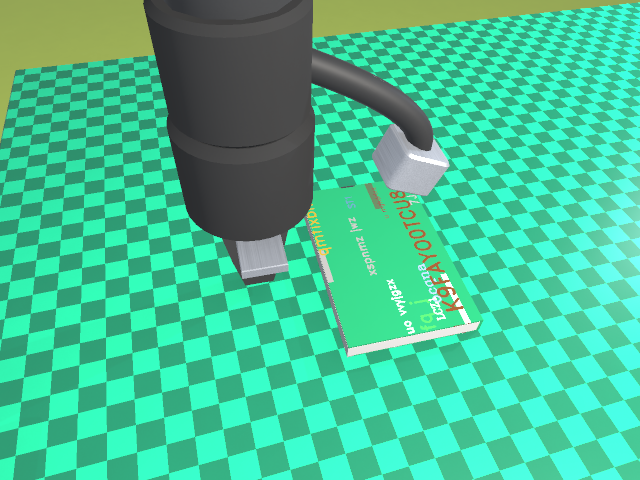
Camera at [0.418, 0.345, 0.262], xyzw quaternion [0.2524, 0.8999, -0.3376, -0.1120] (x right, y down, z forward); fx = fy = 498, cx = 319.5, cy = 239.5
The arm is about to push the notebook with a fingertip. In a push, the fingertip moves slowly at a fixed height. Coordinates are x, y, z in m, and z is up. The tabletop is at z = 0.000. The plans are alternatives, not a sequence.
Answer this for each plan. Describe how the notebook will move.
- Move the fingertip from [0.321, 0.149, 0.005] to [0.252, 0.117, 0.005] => It slides, and turns clockwise by about 25° (seen from above).
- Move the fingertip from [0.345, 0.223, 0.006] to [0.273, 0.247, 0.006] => It slides, and turns counterclockwise by about 30° (seen from above).
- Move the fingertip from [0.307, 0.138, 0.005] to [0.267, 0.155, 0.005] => It slides, and turns clockwise by about 15° (seen from above).
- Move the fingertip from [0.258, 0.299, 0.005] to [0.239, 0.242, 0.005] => It slides, and turns counterclockwise by about 10° (seen from above).
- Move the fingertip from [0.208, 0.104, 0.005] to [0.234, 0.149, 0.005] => It slides along with almost no turn.
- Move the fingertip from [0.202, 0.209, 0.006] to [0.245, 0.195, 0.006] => It slides along with almost no turn.
